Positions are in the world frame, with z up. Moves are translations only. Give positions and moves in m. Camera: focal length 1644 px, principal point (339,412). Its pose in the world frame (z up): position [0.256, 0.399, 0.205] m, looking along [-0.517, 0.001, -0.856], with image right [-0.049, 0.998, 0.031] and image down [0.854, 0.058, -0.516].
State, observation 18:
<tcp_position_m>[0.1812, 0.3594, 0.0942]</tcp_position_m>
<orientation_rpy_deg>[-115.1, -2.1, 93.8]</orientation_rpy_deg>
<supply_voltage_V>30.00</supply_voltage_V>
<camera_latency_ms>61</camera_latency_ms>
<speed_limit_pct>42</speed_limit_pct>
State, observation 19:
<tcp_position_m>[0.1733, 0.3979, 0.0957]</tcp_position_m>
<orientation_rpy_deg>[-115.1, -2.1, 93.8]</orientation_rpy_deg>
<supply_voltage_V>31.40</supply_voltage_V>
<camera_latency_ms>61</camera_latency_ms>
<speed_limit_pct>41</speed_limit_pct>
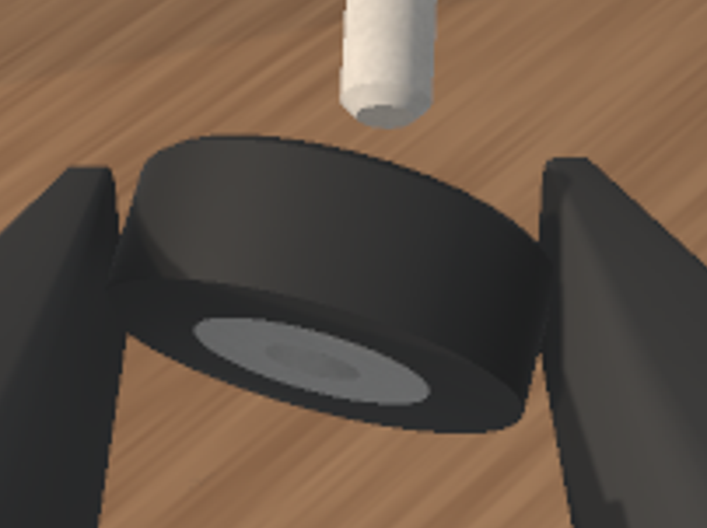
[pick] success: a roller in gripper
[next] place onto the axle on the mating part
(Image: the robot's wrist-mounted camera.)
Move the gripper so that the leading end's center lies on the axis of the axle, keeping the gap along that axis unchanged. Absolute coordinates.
[0.1730, 0.4003, 0.0948]
